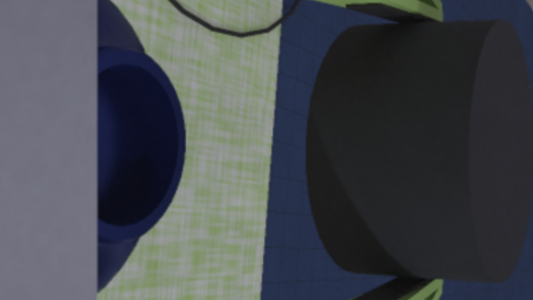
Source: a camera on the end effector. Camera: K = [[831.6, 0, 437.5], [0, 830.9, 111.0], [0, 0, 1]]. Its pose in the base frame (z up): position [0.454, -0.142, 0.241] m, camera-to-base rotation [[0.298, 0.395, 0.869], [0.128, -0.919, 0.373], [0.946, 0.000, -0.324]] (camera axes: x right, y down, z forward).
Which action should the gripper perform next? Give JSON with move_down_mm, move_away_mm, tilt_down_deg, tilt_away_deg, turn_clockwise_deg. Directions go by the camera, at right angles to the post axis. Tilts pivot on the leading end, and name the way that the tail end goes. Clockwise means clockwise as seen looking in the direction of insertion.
{"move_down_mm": 0.0, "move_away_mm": -0.5, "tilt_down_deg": 0, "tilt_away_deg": 0, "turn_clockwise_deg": 0}
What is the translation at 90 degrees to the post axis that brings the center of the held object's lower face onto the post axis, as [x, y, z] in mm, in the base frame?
[-0.4, -0.2, 0.0]
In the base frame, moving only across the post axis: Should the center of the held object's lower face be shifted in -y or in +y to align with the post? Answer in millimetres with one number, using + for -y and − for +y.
+0.2
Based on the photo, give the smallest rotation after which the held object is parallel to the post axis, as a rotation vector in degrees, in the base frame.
[0, 0, 0]
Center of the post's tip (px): [128, 144]
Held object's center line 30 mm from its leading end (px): [502, 150]
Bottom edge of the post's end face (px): [125, 239]
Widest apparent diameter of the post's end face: 190 px
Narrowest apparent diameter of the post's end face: 129 px
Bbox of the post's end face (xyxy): [56, 50, 186, 239]
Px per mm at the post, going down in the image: 4.3
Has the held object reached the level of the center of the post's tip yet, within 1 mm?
No
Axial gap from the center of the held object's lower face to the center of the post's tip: 59.3 mm
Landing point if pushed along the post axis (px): [129, 144]
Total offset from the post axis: 0.5 mm
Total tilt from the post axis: 0 deg
